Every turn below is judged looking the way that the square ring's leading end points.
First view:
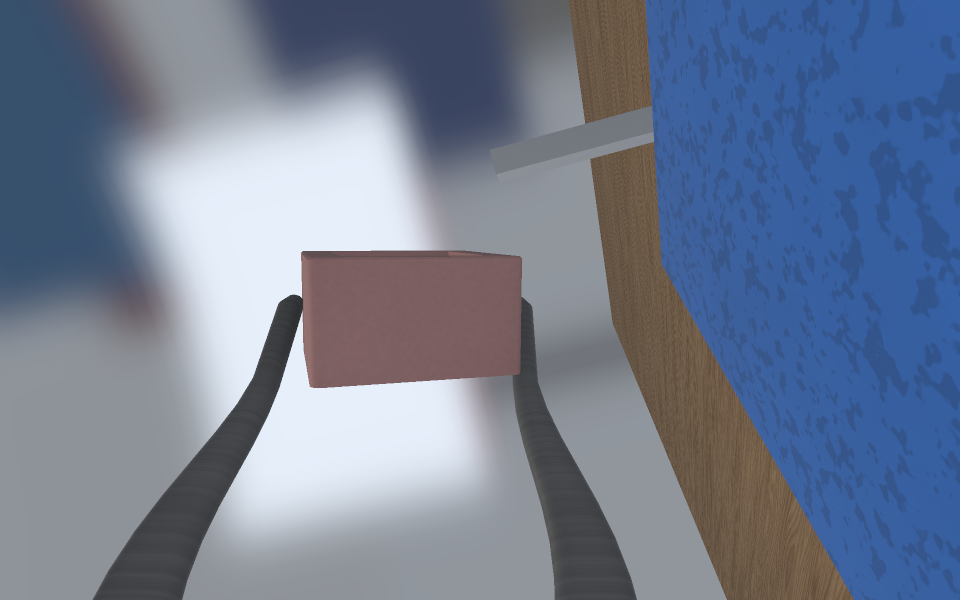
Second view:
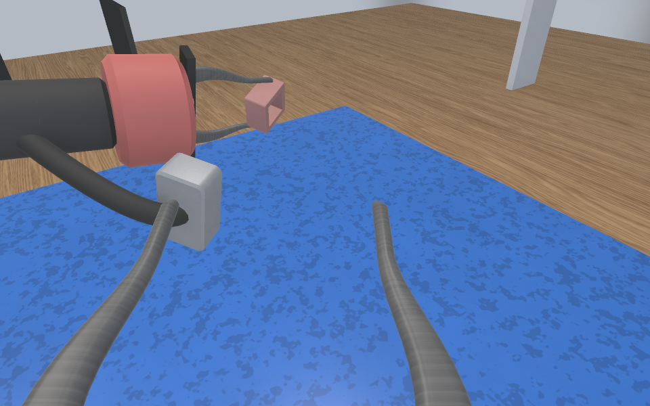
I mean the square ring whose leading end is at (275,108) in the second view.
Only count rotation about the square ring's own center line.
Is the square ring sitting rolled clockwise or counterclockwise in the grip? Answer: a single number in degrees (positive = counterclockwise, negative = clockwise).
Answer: -18
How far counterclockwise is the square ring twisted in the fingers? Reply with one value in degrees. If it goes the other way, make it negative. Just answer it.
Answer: -18
